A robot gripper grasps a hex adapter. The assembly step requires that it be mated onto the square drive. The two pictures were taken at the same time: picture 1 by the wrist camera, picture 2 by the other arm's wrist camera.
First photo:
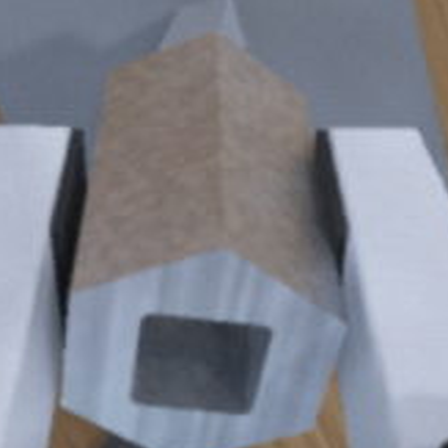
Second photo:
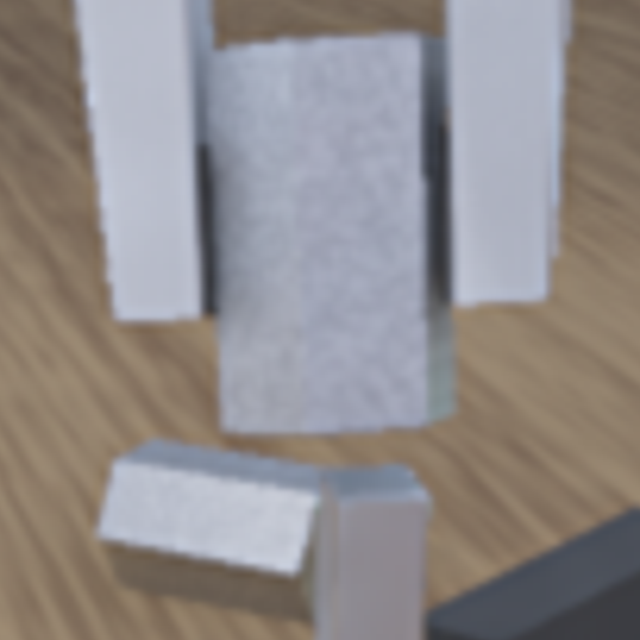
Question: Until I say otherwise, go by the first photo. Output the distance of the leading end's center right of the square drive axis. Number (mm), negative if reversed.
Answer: +2.3
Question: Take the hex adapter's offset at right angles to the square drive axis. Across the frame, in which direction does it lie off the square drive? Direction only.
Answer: right
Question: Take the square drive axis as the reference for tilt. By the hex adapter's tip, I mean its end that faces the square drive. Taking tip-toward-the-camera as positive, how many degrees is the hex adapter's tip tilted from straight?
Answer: 10 degrees
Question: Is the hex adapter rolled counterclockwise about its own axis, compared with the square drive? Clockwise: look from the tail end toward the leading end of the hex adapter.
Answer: No
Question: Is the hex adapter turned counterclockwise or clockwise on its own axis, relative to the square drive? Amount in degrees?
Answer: Clockwise, 27°
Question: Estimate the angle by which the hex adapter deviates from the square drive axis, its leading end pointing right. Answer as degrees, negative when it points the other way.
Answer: -8
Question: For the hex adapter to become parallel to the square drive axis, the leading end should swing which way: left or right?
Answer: Right
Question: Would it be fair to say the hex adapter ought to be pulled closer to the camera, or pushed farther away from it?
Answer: pushed
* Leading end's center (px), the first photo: (199, 129)
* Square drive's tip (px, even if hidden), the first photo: (176, 137)
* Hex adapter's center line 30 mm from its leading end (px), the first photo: (199, 325)
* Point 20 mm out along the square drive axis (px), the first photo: (152, 209)
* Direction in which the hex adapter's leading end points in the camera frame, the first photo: [-0.01, -0.60, 0.80]
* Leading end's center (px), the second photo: (339, 424)
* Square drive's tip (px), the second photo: (374, 479)
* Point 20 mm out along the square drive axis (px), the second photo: (381, 276)
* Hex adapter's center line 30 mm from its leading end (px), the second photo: (328, 96)
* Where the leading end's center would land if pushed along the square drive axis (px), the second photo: (337, 488)
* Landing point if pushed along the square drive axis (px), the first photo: (204, 110)
